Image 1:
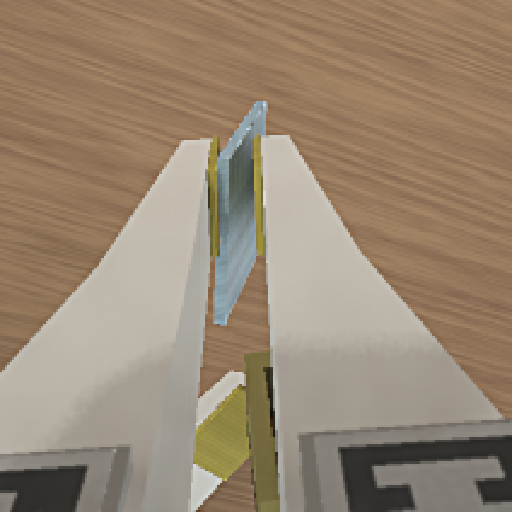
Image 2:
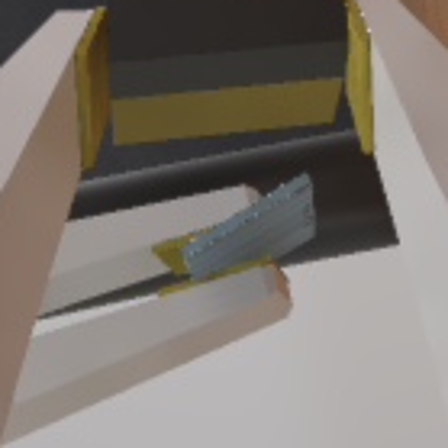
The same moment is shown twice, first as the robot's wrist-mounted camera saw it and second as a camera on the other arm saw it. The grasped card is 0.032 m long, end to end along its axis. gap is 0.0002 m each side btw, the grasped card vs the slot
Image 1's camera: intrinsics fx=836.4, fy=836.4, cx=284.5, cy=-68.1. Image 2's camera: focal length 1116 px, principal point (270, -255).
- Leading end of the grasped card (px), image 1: (238, 284)
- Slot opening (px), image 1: (277, 417)
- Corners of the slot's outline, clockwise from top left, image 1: (264, 367), (276, 365), (292, 475), (278, 477)
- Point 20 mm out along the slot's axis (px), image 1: (274, 339)
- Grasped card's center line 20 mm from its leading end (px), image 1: (242, 187)
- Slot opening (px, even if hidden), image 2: (220, 100)
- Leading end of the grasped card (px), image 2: (246, 214)
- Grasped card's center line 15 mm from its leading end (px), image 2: (251, 239)
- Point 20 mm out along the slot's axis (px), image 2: (215, 158)
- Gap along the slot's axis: 29 mm
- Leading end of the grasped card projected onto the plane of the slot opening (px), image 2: (258, 134)
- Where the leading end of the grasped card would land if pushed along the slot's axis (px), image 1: (244, 399)

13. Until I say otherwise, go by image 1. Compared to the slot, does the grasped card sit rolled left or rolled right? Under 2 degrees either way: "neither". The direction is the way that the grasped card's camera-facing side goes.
Left

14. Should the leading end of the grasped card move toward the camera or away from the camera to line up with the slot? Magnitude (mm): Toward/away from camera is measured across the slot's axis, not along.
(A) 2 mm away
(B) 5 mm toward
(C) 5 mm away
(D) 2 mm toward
B

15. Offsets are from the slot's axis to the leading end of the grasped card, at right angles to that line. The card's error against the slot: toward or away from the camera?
Away

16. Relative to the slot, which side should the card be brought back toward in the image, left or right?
Right

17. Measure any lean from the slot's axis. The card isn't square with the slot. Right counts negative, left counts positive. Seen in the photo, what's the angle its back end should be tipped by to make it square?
4°

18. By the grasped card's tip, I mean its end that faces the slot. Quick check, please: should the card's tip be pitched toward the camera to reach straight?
No

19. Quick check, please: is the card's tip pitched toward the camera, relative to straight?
Yes

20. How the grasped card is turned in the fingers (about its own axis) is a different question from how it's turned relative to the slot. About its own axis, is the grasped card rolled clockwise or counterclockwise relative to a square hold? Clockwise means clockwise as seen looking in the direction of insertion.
Clockwise
